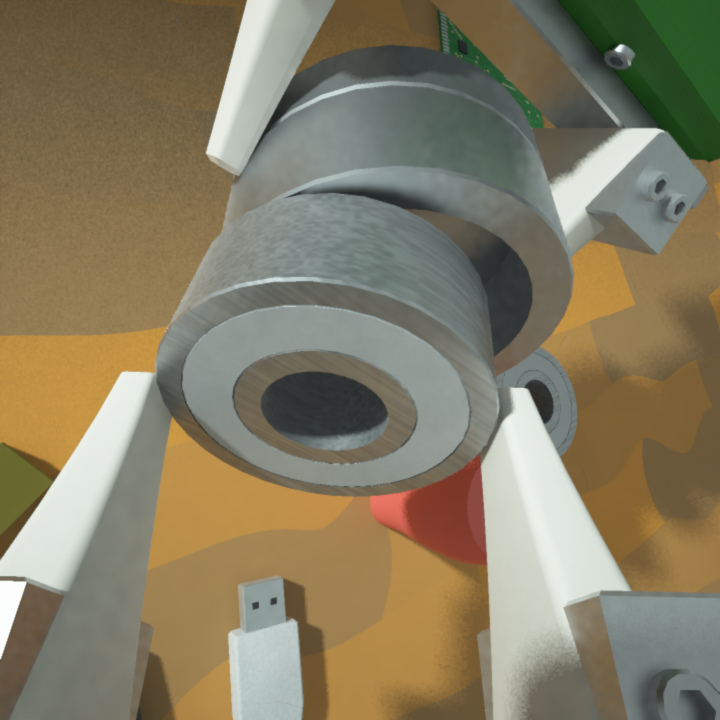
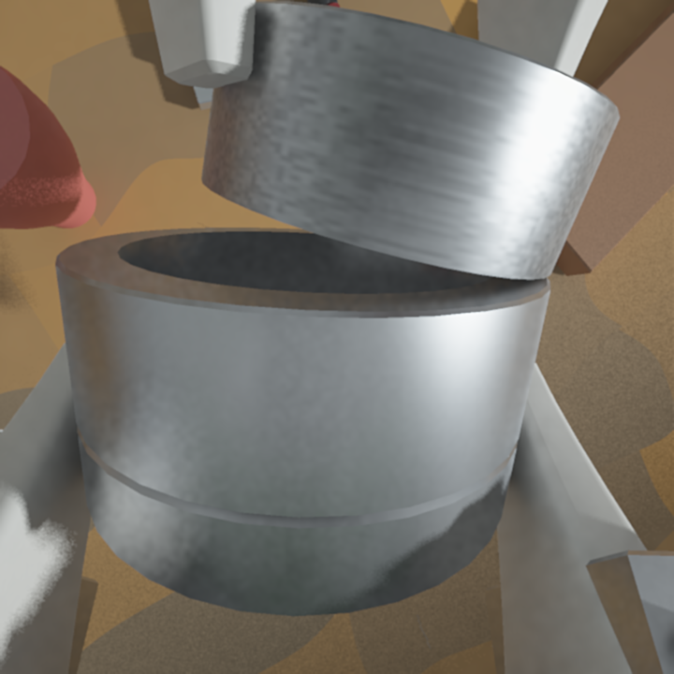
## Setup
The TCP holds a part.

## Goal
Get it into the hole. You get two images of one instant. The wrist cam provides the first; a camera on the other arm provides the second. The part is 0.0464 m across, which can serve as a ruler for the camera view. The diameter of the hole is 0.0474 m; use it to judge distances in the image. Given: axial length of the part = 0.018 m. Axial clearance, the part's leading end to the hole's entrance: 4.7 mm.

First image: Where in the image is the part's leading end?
[340, 327]
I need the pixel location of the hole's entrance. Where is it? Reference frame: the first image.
[388, 319]
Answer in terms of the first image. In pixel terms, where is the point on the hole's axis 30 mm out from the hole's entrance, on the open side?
[394, 488]
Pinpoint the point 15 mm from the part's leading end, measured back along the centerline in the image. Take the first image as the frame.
[326, 399]
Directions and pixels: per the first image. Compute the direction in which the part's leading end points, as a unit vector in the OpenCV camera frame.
[0.11, -0.73, 0.67]
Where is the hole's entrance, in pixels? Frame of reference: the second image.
[310, 252]
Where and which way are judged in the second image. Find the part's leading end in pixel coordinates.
[376, 218]
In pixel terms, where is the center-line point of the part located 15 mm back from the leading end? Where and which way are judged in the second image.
[409, 98]
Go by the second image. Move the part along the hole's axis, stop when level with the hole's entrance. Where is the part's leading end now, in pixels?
[373, 253]
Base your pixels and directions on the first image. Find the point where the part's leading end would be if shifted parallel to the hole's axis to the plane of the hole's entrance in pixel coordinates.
[340, 304]
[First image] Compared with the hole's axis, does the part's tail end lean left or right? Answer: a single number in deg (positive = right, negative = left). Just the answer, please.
-5.3
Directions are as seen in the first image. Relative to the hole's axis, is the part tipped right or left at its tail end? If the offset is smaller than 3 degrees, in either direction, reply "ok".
Left
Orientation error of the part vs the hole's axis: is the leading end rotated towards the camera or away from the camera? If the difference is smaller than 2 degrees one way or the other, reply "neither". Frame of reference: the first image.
Away
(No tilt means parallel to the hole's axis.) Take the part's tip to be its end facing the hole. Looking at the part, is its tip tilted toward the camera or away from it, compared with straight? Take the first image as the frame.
away
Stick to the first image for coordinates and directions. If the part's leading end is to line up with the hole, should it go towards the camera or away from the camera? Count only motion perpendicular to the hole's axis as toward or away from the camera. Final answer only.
Away
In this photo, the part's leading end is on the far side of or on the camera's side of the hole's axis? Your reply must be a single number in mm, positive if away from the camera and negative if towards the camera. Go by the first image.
-4.0
